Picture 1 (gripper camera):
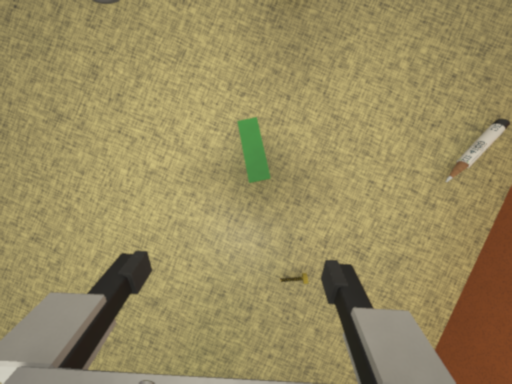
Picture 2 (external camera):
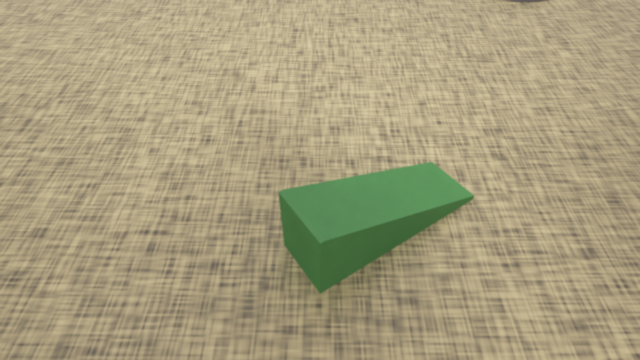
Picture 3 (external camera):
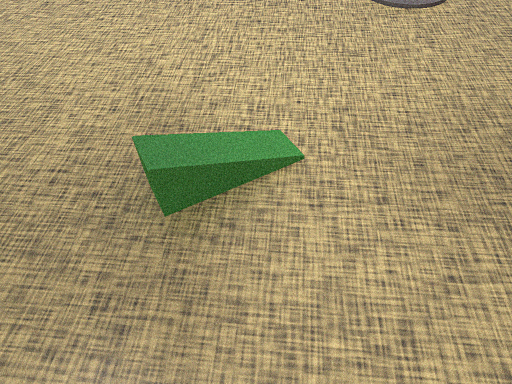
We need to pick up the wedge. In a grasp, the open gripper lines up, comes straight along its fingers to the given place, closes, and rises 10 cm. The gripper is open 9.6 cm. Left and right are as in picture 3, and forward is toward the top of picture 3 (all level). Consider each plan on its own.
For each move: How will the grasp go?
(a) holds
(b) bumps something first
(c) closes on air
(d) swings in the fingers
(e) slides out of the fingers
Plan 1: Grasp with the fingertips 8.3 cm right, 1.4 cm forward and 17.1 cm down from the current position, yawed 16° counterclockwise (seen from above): a
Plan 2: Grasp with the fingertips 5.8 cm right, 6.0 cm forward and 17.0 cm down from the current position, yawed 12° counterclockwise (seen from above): b
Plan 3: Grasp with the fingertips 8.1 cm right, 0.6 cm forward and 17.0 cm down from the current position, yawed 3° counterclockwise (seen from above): a
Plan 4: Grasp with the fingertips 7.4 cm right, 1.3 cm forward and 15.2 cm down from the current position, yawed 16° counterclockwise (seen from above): a
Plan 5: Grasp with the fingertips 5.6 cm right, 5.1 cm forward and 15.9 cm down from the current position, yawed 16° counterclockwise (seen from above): b
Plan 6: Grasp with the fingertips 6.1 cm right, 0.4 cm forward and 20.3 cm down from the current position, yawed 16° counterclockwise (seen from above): b
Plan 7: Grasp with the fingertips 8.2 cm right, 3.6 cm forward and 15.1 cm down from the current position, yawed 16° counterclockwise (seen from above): c
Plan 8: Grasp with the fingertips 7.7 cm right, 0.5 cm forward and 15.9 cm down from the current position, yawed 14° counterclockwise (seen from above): a
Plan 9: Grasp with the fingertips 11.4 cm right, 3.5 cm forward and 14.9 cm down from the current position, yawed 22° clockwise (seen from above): c
